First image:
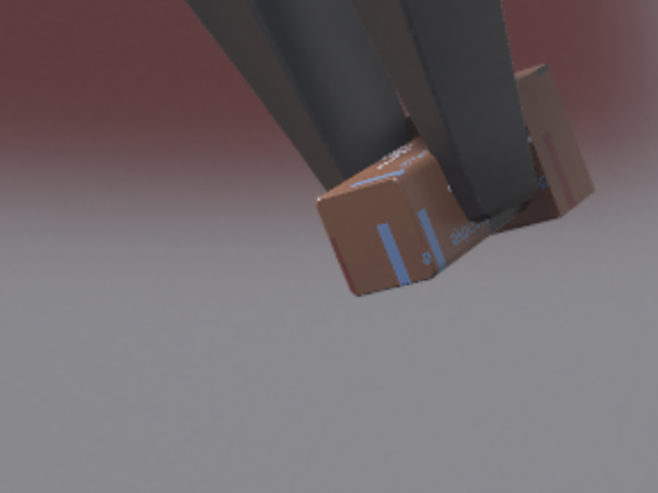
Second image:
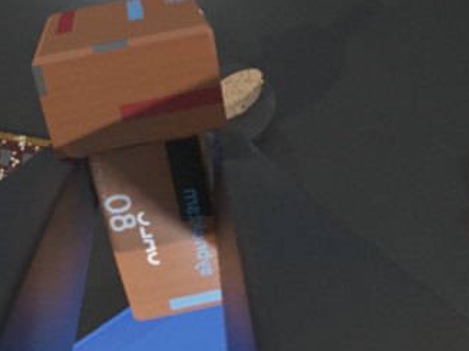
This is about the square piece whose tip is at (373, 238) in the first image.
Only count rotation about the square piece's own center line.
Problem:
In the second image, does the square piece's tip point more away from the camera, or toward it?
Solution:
Away
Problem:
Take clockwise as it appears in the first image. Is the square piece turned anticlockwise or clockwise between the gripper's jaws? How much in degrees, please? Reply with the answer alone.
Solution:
Clockwise, 6 degrees
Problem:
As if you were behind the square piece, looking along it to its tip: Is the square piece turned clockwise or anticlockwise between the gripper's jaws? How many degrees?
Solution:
Anticlockwise, 6 degrees
